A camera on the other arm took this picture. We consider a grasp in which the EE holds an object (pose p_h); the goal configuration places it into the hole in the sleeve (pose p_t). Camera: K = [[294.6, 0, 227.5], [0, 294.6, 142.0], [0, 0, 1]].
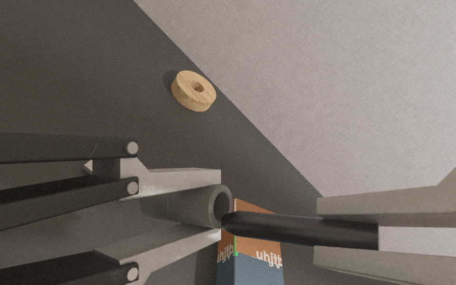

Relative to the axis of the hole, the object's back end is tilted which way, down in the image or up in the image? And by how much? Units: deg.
Up, 1°
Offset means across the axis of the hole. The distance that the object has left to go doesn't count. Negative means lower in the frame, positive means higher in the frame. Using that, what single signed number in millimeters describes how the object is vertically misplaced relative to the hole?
-7.2 mm
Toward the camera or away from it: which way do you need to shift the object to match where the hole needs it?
Toward
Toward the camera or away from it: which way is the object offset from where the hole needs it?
Away
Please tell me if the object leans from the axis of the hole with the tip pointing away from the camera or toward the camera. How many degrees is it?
Toward, 3°
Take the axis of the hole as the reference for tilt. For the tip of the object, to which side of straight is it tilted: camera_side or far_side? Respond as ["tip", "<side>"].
["tip", "camera_side"]
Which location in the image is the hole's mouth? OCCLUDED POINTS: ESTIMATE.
(221, 206)
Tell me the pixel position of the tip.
(224, 221)
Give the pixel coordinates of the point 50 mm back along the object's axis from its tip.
(324, 233)
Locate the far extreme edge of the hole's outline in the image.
(229, 207)
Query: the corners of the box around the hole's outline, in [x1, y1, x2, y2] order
[213, 191, 229, 221]
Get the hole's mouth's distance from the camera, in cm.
15.4 cm
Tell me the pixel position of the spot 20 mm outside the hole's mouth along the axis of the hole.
(256, 210)
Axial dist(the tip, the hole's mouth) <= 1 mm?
Yes
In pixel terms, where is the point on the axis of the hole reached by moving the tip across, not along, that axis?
(222, 206)
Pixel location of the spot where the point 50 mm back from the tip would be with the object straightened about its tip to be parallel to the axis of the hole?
(323, 236)
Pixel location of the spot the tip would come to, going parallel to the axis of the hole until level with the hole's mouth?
(224, 221)
